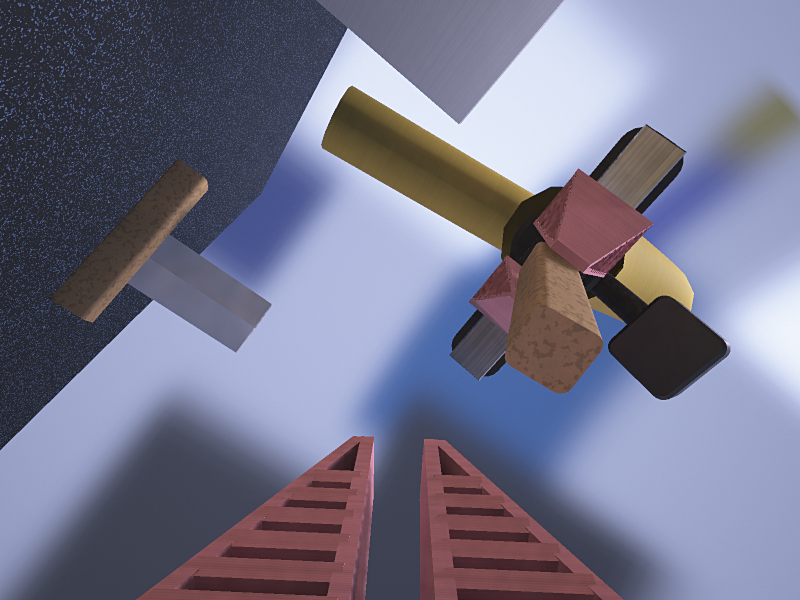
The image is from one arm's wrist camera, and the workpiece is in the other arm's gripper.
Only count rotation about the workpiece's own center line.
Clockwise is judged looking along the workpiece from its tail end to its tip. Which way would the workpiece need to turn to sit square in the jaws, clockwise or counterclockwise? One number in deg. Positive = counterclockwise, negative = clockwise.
8

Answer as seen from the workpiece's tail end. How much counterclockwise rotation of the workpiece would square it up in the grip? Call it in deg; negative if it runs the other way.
8
